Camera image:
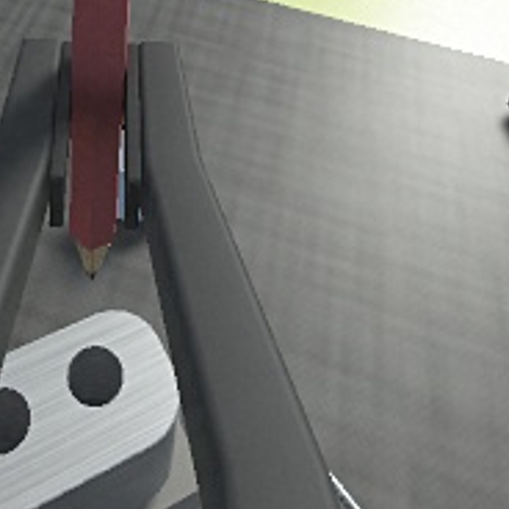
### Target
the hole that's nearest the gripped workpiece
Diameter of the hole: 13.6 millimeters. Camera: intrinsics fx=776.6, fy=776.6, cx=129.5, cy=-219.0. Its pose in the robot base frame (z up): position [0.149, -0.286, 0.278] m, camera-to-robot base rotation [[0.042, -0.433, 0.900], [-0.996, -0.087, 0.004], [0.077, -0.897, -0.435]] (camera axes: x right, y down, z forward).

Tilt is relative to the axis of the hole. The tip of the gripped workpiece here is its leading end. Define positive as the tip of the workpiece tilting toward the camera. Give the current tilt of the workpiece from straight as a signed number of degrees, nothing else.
-5

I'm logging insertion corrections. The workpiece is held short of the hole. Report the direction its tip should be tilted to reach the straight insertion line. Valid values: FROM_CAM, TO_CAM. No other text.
TO_CAM

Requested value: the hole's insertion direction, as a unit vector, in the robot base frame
[-0.07, -0.03, -1.00]

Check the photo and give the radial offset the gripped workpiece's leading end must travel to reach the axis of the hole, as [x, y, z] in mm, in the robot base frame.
[2.7, -1.6, -0.1]

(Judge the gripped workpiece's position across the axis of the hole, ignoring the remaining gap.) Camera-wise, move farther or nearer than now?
Farther

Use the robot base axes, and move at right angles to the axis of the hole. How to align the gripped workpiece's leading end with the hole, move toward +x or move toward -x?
+x

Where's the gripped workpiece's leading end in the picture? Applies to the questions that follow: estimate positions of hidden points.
[91, 277]

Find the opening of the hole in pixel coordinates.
[95, 375]

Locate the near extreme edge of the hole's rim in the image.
[94, 407]

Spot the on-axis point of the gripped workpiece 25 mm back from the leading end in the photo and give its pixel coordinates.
[94, 203]

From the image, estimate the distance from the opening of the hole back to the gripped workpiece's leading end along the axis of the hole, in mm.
38

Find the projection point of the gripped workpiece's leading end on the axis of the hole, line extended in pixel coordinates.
[99, 266]

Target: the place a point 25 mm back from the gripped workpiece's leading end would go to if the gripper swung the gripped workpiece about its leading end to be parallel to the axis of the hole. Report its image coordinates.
[94, 194]

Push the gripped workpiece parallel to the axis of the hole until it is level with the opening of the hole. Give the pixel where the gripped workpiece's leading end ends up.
[87, 387]
